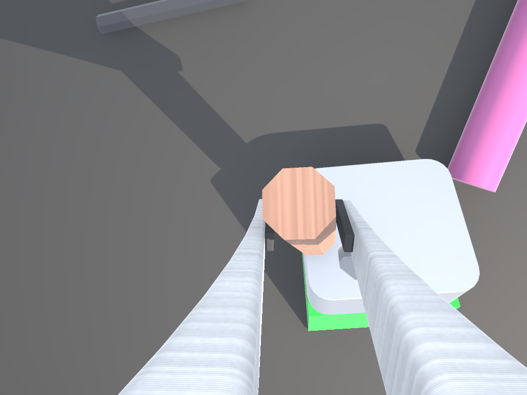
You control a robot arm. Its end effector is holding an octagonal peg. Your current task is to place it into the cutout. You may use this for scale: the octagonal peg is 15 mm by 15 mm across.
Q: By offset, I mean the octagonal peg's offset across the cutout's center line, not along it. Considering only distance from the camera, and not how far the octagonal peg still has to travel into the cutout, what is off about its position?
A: It is too far from the camera

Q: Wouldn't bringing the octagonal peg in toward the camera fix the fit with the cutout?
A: Yes

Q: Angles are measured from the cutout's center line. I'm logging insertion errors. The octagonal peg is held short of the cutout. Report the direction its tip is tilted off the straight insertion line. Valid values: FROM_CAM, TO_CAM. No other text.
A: FROM_CAM

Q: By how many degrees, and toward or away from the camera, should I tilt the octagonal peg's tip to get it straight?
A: 16.6 degrees, toward the camera.

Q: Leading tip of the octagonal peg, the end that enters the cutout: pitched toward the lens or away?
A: Away

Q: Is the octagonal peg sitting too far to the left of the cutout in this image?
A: Yes
